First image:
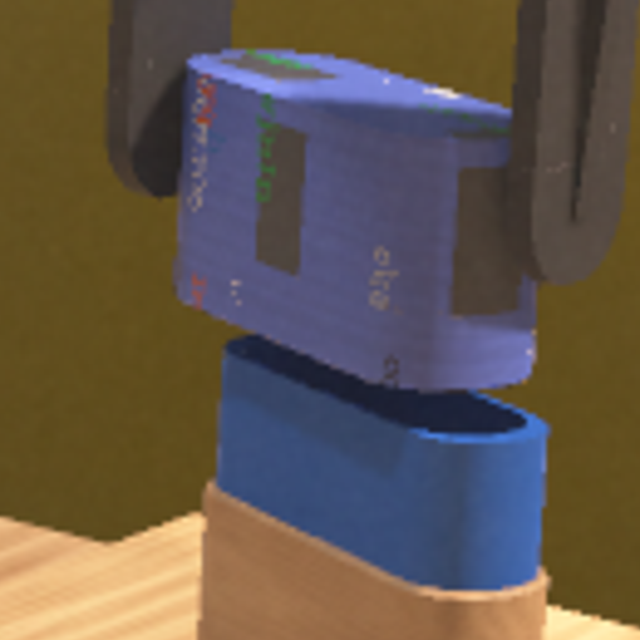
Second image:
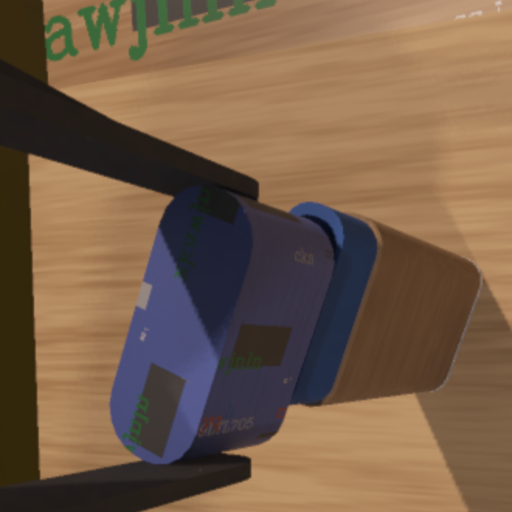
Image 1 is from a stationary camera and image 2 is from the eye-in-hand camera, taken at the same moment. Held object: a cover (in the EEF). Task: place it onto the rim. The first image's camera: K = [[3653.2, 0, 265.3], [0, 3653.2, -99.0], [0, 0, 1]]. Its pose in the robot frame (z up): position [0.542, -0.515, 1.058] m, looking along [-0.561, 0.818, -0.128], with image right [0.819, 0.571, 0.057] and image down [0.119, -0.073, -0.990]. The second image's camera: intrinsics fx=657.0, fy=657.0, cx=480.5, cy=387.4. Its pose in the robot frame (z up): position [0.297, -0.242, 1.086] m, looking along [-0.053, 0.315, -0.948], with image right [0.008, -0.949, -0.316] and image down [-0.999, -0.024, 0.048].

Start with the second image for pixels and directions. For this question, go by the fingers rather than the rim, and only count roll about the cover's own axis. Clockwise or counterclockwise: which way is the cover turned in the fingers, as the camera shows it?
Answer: clockwise
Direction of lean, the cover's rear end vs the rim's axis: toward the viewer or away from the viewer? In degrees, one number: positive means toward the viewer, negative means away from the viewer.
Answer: 0.0
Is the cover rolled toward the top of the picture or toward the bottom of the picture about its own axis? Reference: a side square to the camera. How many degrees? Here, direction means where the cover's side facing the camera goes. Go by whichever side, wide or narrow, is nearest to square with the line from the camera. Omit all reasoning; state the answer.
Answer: 18.9° down
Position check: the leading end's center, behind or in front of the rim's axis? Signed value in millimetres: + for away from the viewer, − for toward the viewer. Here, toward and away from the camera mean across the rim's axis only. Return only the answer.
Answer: 1.7
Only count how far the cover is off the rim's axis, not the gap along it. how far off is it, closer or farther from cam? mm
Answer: farther, 1.7 mm
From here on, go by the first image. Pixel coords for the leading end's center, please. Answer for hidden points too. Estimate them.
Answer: [347, 331]
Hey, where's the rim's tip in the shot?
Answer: [380, 384]
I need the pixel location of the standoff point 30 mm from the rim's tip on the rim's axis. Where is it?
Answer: [395, 146]
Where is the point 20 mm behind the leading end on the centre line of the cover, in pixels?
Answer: [356, 174]
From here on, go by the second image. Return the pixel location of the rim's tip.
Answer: [288, 306]
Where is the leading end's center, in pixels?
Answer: [269, 332]
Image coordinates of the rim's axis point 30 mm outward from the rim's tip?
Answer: [204, 296]
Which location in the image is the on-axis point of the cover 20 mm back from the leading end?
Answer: [212, 329]
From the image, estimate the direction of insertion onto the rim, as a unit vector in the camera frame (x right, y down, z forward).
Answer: [0.32, -0.05, 0.95]
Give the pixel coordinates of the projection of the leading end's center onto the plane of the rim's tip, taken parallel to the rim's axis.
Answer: [281, 333]
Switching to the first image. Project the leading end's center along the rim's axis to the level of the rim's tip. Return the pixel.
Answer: [344, 371]
